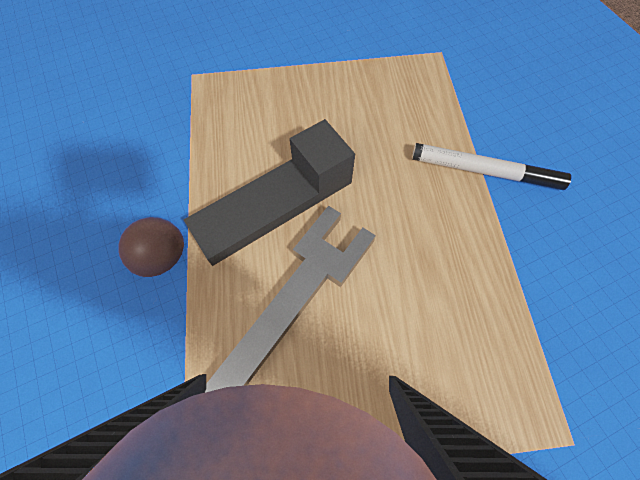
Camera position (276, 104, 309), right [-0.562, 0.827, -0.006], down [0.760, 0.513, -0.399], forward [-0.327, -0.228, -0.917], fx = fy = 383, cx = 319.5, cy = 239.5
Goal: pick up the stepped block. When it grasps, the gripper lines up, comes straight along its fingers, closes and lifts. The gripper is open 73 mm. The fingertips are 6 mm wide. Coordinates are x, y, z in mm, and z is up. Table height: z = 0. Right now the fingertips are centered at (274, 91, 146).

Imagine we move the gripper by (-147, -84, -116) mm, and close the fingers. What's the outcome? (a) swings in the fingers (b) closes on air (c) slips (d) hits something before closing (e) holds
c

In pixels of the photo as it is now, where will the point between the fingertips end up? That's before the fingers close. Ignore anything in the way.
(325, 179)
